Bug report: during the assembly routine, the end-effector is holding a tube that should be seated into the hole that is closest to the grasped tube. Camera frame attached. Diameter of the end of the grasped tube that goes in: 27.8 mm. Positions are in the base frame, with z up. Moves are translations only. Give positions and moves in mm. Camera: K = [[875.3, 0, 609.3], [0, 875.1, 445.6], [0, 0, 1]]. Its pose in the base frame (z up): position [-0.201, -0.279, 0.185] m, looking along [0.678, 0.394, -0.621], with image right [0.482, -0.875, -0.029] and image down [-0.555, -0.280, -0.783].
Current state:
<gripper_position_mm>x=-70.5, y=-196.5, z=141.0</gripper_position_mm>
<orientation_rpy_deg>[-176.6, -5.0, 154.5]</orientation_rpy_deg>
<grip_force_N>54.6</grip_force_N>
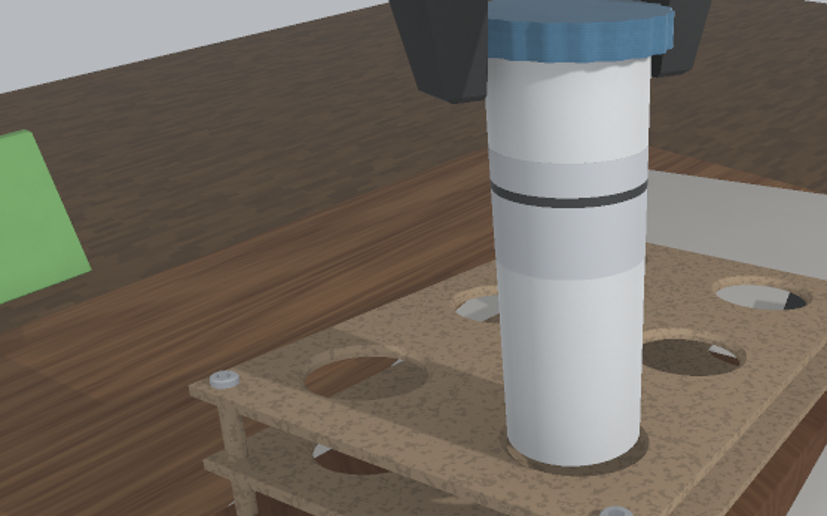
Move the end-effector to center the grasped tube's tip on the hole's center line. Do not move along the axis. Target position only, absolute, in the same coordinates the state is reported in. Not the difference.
x=-67.6, y=-195.1, z=140.5

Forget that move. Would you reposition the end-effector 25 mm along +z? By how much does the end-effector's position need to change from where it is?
x=0.0, y=0.0, z=25.0
